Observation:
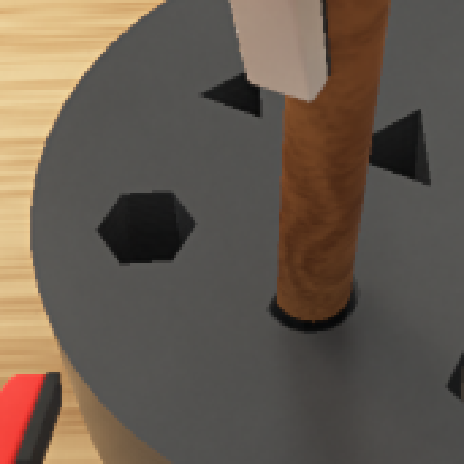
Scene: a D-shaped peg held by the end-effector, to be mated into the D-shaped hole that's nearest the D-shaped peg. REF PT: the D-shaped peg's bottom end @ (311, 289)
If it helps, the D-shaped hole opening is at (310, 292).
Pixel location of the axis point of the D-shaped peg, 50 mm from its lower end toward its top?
(323, 144)
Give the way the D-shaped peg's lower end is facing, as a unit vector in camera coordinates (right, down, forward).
[-0.02, 0.49, 0.87]
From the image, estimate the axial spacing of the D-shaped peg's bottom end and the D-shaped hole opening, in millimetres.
1.6 mm
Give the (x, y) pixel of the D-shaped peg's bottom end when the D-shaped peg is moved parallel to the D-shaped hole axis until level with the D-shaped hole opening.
(311, 293)
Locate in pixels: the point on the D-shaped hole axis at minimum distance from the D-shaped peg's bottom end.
(310, 288)
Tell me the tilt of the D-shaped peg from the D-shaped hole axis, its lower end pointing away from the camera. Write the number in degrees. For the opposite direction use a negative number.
3
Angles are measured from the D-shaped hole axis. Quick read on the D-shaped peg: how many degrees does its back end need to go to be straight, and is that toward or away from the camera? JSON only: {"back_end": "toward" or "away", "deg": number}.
{"back_end": "away", "deg": 3}
